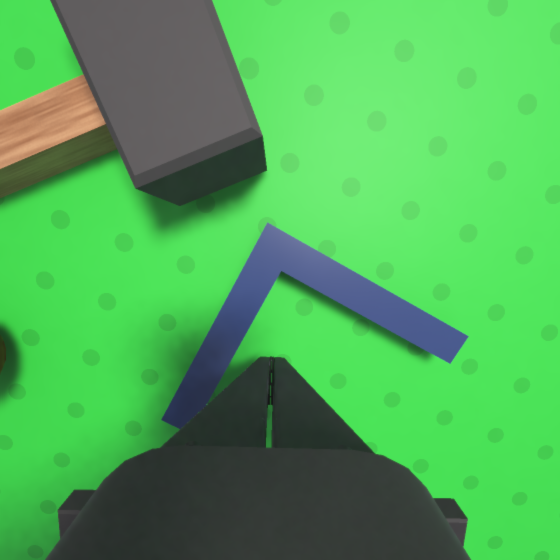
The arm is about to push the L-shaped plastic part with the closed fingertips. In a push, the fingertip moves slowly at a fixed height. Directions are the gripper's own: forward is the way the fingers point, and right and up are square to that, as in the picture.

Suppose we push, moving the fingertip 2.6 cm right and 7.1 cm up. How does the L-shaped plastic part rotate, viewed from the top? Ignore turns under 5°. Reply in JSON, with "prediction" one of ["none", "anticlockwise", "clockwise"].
{"prediction": "none"}
